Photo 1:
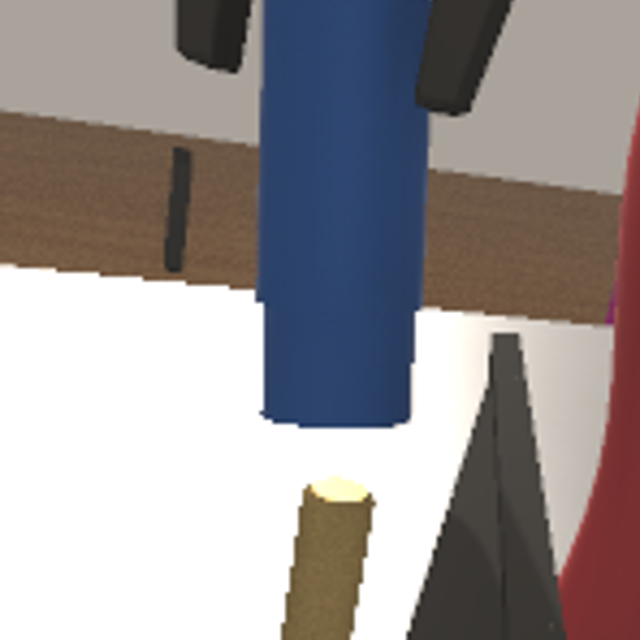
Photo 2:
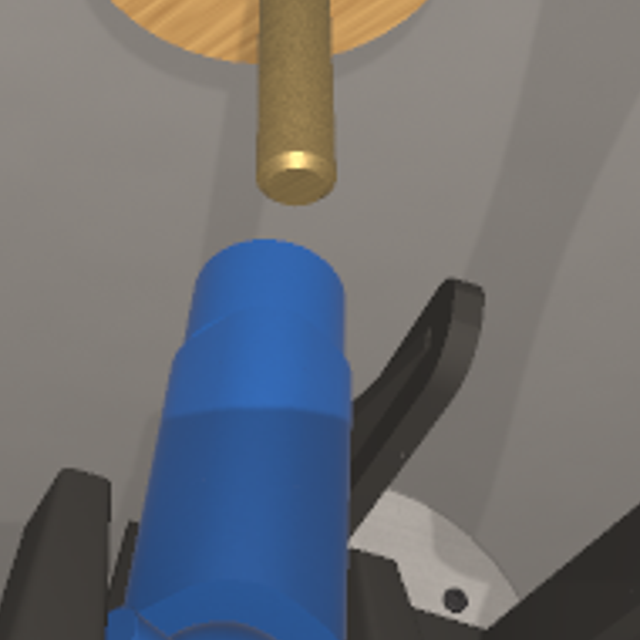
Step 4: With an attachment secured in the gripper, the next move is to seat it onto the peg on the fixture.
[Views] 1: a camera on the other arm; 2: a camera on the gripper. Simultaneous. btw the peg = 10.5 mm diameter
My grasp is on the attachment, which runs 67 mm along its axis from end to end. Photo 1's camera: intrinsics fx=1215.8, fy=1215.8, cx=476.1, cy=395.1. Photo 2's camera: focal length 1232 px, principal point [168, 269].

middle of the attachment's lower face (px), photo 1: [336, 418]
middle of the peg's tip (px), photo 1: [340, 488]
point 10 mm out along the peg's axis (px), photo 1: [350, 423]
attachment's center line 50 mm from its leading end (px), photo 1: [349, 22]
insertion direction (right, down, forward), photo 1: [-0.18, 0.92, 0.36]
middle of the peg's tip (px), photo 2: [296, 187]
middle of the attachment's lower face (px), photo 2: [269, 299]
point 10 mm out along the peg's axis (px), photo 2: [296, 247]
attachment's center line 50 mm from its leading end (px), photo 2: [233, 622]
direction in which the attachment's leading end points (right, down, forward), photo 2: [0.13, -0.60, 0.79]
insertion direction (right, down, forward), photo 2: [0.06, -0.80, 0.60]
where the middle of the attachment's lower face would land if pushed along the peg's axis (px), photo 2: [269, 218]
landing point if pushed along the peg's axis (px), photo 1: [322, 509]
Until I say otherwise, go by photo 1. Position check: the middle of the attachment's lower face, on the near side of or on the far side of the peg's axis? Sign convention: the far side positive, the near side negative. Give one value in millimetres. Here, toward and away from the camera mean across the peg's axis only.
-7.0
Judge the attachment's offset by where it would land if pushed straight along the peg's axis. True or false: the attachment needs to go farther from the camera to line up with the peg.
True
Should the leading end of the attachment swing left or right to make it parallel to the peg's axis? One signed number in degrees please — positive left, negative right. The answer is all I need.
7.0
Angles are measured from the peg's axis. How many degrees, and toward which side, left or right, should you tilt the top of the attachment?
7.0 degrees, right
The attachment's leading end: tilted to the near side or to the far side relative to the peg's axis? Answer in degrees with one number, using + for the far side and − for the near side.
-14.8
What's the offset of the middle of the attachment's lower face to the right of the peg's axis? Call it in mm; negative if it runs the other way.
-1.9
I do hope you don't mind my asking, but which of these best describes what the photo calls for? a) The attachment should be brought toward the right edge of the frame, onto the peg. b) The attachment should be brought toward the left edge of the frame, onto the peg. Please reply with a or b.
a
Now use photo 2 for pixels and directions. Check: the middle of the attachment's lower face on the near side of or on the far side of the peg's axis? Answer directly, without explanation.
far side
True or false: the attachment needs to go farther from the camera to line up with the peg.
False
